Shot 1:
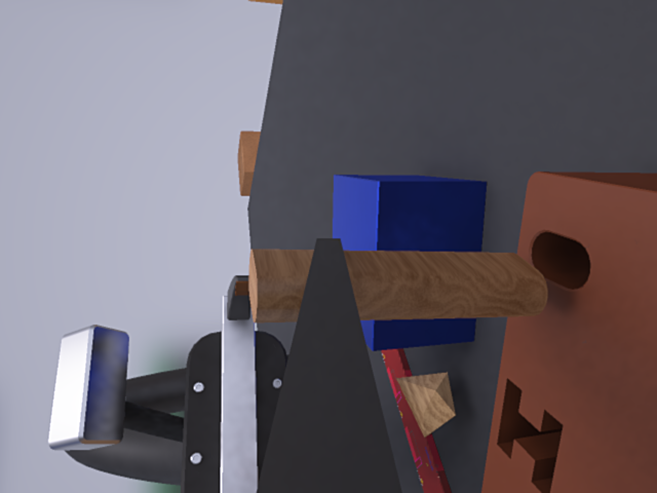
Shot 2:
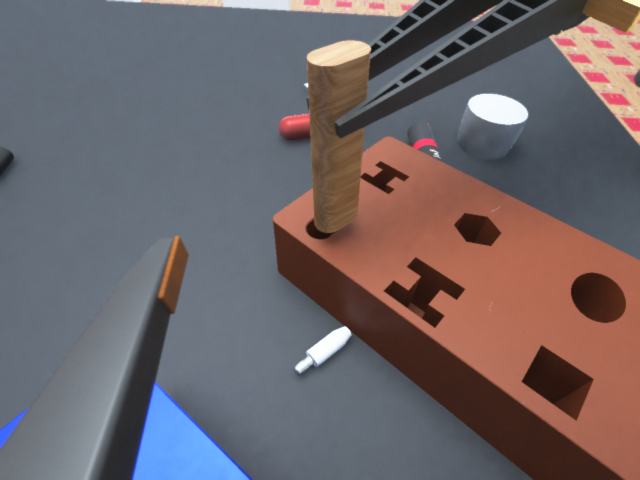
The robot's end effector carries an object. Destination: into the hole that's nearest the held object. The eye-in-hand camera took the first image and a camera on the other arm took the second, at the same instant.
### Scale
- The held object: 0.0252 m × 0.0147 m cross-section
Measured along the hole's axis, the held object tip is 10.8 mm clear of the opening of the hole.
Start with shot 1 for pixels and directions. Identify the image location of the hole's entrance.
[557, 259]
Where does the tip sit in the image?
[521, 283]
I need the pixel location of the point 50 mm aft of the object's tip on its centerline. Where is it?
[371, 283]
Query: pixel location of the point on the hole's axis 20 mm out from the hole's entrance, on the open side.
[502, 262]
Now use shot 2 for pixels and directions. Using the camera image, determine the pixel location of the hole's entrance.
[326, 223]
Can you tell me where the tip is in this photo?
[336, 218]
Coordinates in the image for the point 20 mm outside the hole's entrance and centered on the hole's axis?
[327, 196]
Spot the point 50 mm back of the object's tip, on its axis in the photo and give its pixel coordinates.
[337, 135]
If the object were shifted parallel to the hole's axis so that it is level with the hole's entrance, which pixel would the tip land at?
[335, 231]
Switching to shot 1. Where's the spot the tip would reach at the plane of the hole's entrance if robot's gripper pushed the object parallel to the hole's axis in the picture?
[549, 281]
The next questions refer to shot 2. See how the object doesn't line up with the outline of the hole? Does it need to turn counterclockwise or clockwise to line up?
counterclockwise
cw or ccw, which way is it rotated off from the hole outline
cw
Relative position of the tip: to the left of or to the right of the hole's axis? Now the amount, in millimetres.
right, 5.2 mm
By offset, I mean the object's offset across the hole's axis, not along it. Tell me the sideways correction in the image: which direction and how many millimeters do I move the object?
Left, 5.2 mm
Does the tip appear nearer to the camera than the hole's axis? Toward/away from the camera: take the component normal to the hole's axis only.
yes
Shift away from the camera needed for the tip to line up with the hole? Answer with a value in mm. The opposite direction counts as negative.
5.9
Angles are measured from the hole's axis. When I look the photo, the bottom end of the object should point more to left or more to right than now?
left
